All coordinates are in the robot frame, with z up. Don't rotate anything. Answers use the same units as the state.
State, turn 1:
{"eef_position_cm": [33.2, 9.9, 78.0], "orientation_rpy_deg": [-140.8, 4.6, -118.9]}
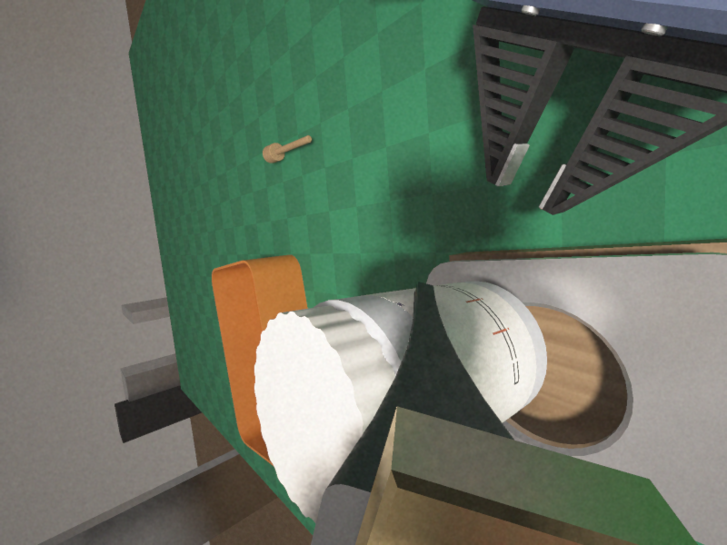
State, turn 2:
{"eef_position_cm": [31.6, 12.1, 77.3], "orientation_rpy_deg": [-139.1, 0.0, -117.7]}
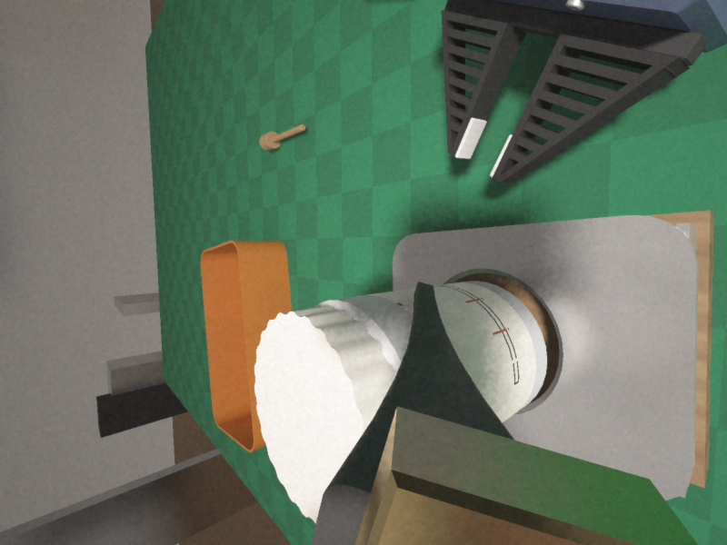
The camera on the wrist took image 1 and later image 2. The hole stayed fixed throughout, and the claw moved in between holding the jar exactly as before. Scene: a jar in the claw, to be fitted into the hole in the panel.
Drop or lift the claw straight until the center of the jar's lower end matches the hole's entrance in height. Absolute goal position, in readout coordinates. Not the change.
[31.6, 12.1, 76.7]
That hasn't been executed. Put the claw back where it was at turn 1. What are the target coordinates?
[33.2, 9.9, 78.0]
